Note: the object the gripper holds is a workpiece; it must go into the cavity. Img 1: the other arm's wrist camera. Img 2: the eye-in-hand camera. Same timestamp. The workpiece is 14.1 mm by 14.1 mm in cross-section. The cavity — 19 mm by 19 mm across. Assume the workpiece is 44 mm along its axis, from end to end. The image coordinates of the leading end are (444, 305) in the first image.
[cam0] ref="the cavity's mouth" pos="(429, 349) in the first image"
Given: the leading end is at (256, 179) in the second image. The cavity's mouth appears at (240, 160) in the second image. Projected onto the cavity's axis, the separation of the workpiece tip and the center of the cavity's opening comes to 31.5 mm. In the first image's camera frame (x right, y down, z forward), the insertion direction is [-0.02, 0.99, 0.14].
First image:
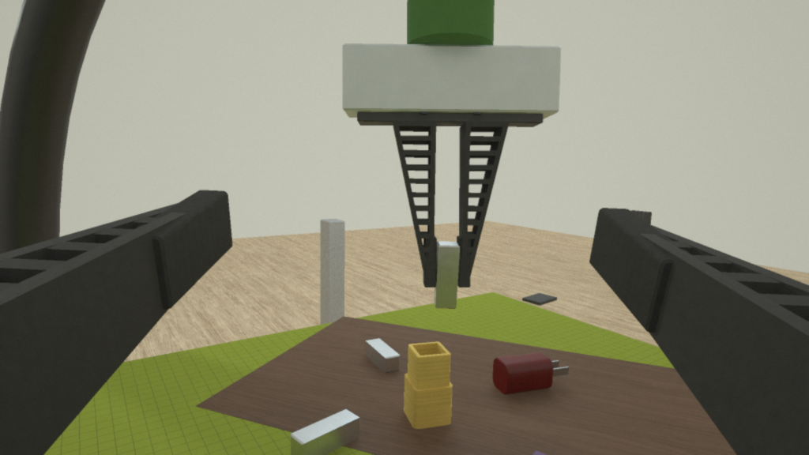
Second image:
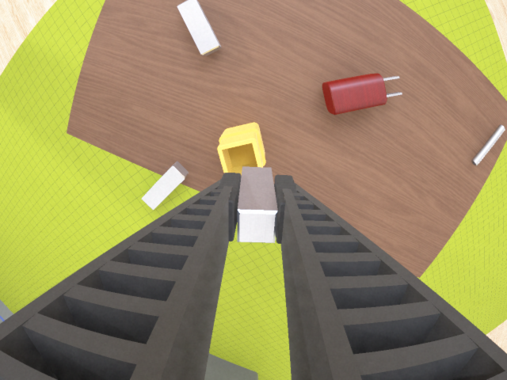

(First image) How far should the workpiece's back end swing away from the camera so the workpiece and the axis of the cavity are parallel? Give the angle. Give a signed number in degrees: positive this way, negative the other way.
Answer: 3
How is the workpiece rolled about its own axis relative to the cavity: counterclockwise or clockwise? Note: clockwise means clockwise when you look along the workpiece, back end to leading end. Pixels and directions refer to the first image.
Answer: Clockwise
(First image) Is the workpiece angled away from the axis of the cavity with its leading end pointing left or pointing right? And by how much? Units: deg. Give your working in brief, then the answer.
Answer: Leading end at (444, 305)
30 mm back along its center line: (447, 263)
If it were straight, that would be at (446, 262)
The difference has a component of 0.8 px right
At about 1.48 px/mm, that's 0.8 / 1.48 = 0.5 mm
Its back end leans asin(0.5 / 30) = 1° that way, so its leading end points left
So: Left, 1°
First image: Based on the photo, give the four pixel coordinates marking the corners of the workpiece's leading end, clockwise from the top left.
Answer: (435, 302), (452, 302), (454, 308), (436, 308)
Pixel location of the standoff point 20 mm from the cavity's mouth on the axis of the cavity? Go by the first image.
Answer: (430, 321)
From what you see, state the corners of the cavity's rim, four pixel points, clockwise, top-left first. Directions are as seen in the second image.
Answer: (221, 149), (252, 142), (259, 171), (229, 178)
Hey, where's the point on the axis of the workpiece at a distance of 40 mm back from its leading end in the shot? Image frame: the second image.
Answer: (256, 222)
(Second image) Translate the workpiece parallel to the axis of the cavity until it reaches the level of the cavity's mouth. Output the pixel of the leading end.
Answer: (256, 161)
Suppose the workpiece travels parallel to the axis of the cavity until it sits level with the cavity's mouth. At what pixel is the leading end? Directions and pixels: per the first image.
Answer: (443, 349)
